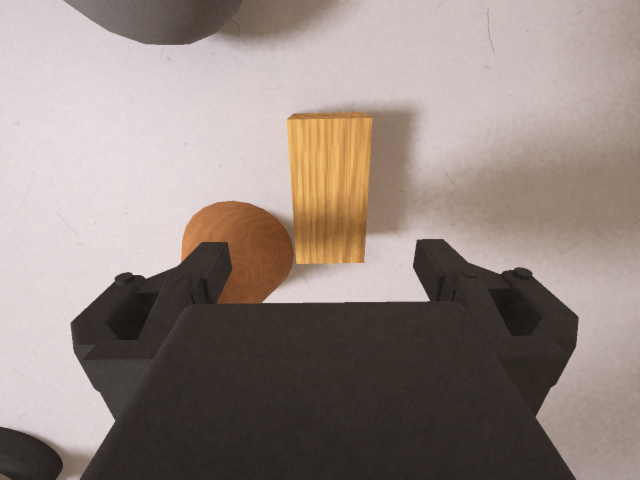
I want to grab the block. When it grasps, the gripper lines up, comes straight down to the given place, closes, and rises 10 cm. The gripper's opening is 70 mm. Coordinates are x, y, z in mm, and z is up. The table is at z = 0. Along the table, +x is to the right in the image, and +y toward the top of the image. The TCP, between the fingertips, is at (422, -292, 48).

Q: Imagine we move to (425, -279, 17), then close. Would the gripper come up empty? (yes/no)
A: no
